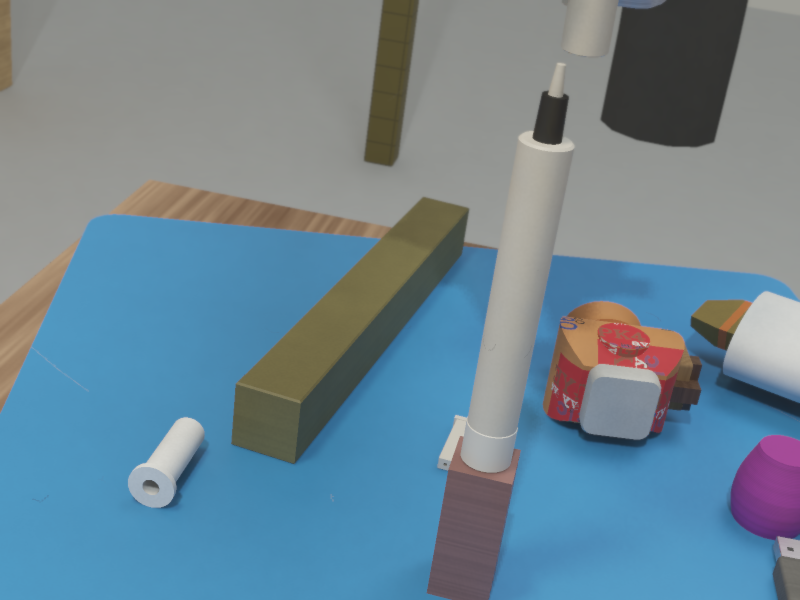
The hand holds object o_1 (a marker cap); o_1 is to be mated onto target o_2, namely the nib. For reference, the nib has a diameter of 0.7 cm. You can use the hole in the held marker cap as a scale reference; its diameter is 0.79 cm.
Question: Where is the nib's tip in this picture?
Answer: (561, 64)

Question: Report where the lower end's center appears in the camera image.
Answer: (584, 49)

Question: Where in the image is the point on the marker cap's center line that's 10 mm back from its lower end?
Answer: (592, 7)

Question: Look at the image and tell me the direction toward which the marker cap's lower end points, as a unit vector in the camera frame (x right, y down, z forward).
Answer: [-0.09, 0.86, 0.50]

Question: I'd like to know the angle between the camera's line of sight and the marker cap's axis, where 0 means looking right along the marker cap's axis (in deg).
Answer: 73.0°

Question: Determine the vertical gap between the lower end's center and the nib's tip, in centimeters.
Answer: 0.22 cm

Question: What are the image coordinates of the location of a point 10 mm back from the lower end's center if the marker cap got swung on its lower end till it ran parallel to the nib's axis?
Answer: (593, 6)

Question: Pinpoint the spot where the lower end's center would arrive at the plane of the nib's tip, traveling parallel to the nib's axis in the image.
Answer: (582, 59)

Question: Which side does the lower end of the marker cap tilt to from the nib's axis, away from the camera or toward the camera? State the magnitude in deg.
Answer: away, 3.9°

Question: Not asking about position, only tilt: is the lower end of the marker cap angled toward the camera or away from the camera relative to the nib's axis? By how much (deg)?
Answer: away, 3.9°

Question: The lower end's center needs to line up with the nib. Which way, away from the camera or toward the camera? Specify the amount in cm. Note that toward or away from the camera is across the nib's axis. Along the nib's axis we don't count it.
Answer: toward, 0.82 cm

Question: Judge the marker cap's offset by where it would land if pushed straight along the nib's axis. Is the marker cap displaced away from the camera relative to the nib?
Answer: Yes
